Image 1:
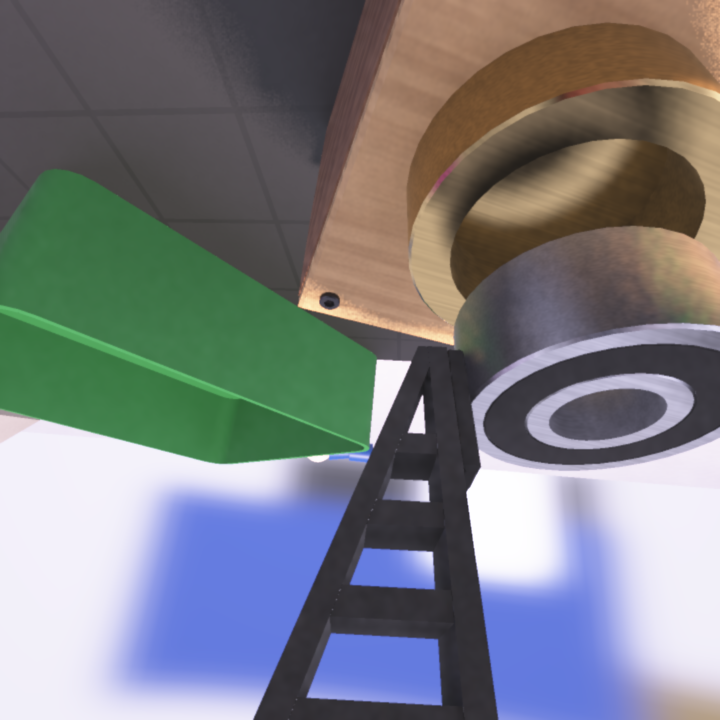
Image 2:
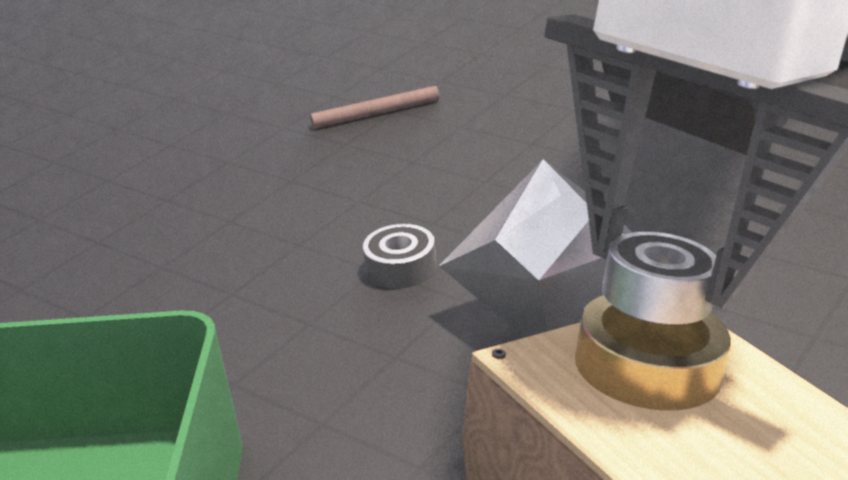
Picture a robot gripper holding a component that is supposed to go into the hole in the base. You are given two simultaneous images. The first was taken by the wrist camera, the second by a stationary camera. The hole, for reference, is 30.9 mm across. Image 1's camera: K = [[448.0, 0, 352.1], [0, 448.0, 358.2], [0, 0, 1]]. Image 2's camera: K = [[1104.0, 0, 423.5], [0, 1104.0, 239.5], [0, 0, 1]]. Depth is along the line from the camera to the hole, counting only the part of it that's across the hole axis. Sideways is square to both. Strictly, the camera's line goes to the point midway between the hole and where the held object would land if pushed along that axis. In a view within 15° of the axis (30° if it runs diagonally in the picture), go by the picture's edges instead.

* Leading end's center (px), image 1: [576, 326]
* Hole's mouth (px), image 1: [567, 250]
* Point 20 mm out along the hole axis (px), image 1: [608, 376]
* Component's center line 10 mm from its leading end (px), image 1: [598, 394]
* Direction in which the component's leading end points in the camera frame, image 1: [0.05, -0.80, 0.59]
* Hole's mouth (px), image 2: [655, 326]
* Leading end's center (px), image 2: [656, 296]
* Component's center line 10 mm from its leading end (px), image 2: [662, 264]
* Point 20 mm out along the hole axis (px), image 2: [667, 264]
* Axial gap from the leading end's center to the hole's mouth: 10.8 mm
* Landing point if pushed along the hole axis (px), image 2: [650, 329]
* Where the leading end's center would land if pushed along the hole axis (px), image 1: [558, 265]

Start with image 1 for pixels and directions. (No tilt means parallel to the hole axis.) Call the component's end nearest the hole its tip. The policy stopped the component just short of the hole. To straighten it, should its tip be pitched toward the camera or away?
Its tip should be pitched toward the camera.

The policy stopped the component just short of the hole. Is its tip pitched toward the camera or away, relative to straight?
Its tip is pitched away from the camera.

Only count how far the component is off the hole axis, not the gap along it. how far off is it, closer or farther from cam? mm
farther, 2.3 mm

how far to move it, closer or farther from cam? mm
closer, 2.3 mm

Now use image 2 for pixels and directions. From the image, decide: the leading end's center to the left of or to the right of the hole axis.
Left

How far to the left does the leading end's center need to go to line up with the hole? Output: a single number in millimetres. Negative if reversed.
-1.3

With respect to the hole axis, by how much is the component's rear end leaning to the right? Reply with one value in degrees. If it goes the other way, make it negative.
1
